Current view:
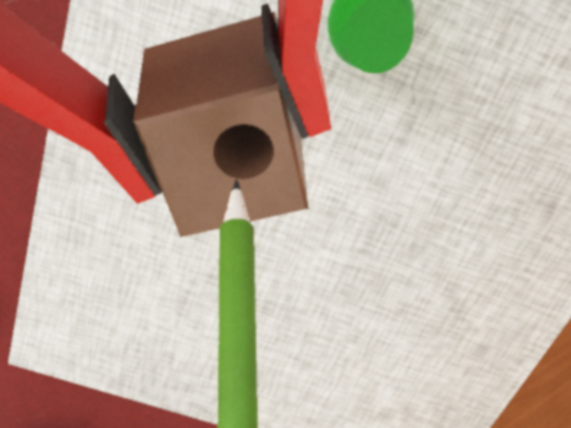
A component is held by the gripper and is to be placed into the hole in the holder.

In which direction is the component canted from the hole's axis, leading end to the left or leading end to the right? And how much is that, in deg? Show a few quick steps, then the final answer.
Leading end at (236, 180)
50 mm back along its center line: (237, 343)
If it were straight, that would be at (238, 317)
The difference has a component of 1.4 px to the left
At about 4.46 px/mm, that's 1.4 / 4.46 = 0.3 mm
Its back end leans asin(0.3 / 50) = 0° that way
So: 0 degrees
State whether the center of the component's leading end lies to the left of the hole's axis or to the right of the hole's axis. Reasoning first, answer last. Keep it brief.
Leading end at (236, 180), hole at (243, 152)
Gap along the axis ≈ 3.9 mm
Pushed straight in, it lands at (236, 172)
Its miss has a component of 7.4 px to the left
Scale that way ≈ 3.85 px/mm
Offset = 7.4 / 3.85 = 1.9 mm
So: left
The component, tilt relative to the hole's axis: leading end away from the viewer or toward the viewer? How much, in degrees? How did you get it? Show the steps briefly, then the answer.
If it were straight, the component would be seen about 34° from end-on
It's seen about 45° from end-on
Its back end leans 45 - 34 = 11° away from the viewer, so its leading end points toward the viewer
So: toward, 11 degrees
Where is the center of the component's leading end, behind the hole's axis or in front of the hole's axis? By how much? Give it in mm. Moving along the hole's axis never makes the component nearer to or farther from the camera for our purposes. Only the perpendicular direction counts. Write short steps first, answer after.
Leading end at (236, 180), hole at (243, 152)
Gap along the axis ≈ 3.9 mm
Pushed straight in, it lands at (236, 172)
Its miss has a component of 19.5 px away from the viewer
Scale that way ≈ 3.44 px/mm
Offset = 19.5 / 3.44 = 5.7 mm
So: behind, 5.7 mm
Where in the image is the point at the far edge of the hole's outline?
(243, 179)
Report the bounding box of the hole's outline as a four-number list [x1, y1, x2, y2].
[213, 124, 273, 178]
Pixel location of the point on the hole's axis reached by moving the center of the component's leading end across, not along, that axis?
(243, 161)
